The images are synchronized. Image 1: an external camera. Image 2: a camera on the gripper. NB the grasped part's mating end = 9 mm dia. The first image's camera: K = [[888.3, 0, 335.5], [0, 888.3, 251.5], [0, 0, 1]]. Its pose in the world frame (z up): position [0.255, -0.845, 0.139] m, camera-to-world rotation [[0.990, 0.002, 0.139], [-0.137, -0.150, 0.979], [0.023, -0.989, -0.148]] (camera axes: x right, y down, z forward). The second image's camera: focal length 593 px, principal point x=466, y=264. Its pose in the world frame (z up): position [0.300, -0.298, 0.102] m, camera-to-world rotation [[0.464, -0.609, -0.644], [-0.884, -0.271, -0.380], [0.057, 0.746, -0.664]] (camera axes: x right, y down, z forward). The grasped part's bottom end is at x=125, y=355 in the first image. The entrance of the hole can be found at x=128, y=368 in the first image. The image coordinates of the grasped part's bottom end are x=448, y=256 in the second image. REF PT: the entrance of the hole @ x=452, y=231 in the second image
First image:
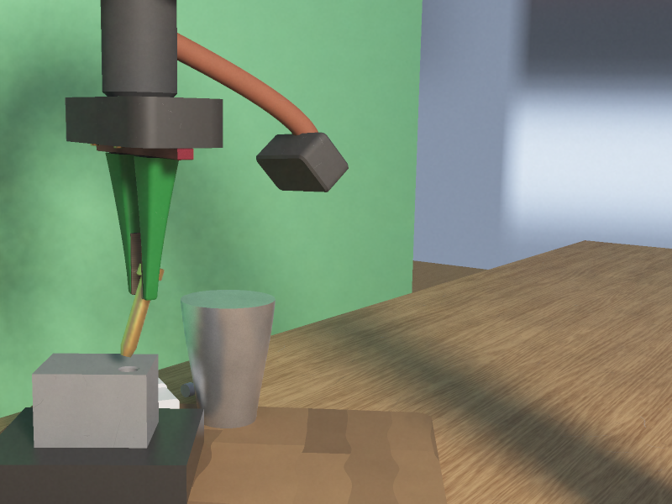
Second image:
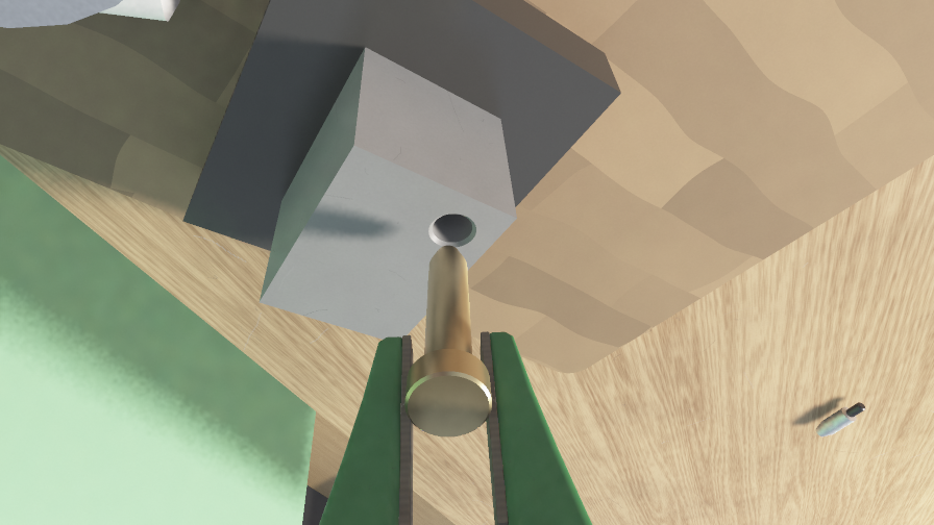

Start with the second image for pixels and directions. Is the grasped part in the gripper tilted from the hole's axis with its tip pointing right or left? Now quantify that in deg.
1° right
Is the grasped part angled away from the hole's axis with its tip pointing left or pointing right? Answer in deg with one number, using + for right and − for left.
1
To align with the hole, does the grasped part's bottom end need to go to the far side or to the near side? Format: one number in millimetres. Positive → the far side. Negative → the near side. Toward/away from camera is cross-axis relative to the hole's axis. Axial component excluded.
-1
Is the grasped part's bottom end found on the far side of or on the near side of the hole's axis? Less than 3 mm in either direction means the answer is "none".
none
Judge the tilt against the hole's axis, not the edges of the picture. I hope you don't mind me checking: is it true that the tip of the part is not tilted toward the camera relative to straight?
Yes
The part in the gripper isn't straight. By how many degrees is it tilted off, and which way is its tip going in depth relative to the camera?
19°, tip away from the camera
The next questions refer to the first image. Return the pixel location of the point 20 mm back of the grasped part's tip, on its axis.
x=135, y=321
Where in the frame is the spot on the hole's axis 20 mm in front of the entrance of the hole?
x=128, y=334
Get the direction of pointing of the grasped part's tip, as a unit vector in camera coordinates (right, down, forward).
[-0.27, 0.96, -0.07]
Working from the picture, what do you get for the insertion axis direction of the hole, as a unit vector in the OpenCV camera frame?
[-0.02, 0.99, 0.15]
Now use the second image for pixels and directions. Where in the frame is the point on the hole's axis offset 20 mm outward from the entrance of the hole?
x=456, y=293
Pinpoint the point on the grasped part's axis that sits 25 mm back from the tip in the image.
x=448, y=313
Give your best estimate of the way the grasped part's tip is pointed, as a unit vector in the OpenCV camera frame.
[-0.03, -0.49, 0.87]
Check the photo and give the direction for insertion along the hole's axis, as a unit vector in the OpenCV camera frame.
[-0.06, -0.75, 0.66]
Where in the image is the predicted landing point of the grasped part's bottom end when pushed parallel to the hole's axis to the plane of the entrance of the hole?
x=447, y=234
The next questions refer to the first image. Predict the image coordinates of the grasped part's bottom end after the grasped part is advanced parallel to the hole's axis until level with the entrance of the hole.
x=125, y=368
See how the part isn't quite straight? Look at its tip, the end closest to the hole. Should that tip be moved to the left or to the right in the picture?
Right
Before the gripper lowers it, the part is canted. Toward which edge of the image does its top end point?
Right
